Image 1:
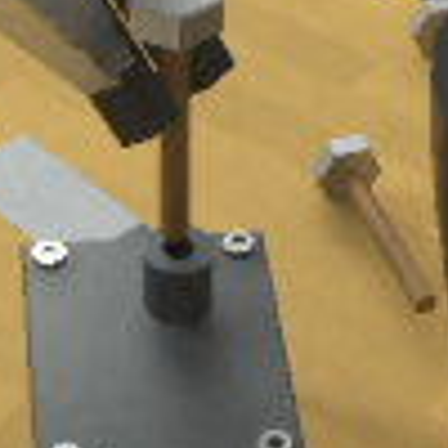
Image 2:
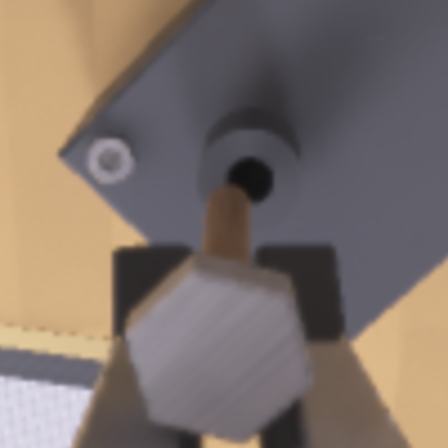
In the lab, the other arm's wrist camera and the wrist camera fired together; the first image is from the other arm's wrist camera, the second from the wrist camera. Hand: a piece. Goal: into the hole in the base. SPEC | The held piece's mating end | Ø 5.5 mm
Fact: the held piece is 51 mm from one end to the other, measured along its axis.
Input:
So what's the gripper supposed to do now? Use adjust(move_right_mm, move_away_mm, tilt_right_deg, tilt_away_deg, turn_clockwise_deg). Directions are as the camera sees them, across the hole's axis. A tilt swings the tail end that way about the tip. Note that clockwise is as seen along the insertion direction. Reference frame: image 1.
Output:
adjust(0.8, -4.0, 0, 1, 0)
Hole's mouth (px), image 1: (178, 248)
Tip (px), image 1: (174, 231)
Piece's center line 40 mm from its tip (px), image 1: (174, 44)
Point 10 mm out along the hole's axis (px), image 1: (179, 205)
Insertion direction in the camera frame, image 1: [-0.03, 0.59, 0.81]
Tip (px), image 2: (228, 206)
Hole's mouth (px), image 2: (249, 181)
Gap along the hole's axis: 0.5 mm
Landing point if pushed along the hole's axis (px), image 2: (228, 205)
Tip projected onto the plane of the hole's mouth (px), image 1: (174, 233)
